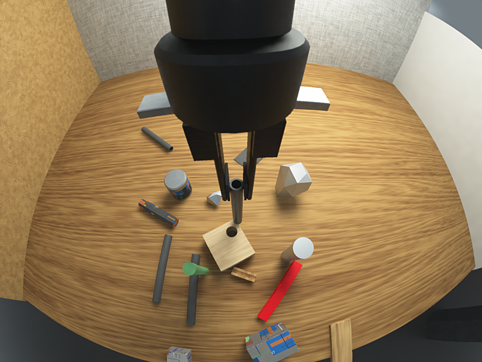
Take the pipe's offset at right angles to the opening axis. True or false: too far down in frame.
False
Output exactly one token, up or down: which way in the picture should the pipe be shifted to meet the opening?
down
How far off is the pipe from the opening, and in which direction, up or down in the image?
18 mm up
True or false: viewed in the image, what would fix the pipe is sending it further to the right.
False
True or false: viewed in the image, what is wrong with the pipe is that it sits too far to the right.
True
